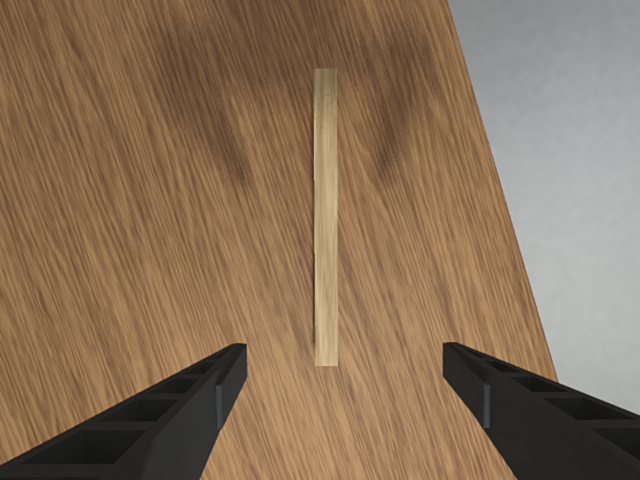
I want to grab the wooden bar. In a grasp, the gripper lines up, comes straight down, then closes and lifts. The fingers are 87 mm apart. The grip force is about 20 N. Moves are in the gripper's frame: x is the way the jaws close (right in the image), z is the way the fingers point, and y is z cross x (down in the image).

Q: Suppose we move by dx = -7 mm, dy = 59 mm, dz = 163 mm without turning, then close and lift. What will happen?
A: It's held firmly, and lifts cleanly.

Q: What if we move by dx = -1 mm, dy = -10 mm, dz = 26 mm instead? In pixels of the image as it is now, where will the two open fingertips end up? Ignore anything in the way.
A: [256, 321] and [421, 320]

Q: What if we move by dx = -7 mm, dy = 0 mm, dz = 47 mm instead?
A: [253, 327] and [401, 326]

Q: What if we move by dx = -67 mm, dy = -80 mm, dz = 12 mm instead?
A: [107, 184] and [291, 183]

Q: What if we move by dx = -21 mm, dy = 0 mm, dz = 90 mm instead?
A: [246, 308] and [367, 307]
